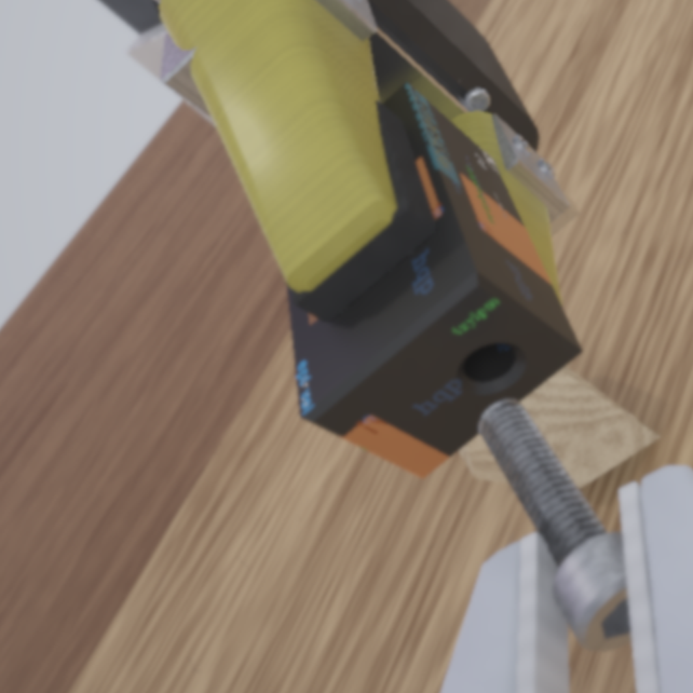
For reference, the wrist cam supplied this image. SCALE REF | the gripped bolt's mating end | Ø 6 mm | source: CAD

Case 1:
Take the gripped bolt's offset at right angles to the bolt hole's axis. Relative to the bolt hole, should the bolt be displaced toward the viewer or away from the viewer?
Away from the viewer

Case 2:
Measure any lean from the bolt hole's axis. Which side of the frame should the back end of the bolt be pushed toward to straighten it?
Left

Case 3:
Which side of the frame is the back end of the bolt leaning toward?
Right

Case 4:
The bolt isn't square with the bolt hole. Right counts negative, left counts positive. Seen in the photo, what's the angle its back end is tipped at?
-10°

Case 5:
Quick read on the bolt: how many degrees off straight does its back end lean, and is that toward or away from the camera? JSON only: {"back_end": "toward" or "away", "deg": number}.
{"back_end": "toward", "deg": 5}

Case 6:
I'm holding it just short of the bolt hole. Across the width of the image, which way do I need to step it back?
To the right.

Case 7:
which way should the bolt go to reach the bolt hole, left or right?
right

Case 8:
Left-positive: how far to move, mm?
-0.8 mm
